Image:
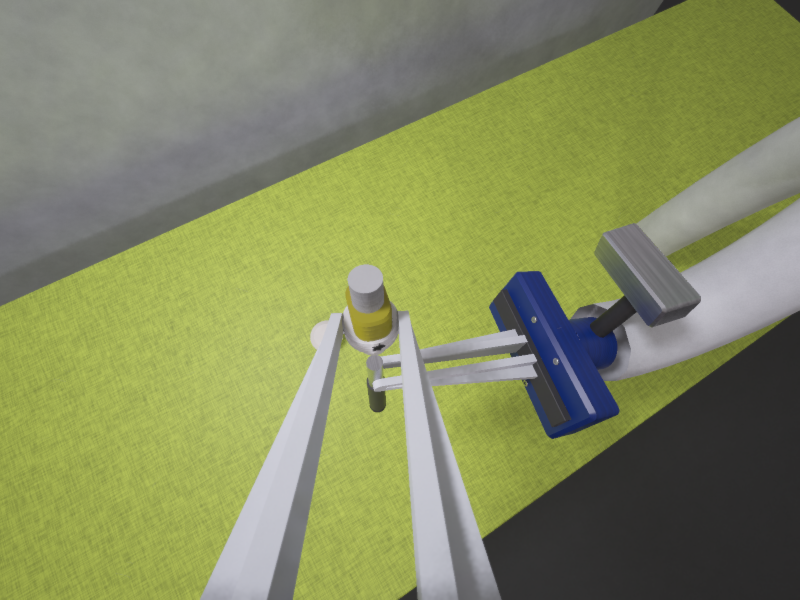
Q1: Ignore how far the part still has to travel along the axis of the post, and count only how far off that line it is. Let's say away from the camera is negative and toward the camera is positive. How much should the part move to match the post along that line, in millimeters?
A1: -2.3 mm

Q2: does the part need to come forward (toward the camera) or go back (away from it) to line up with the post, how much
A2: back, 2.3 mm
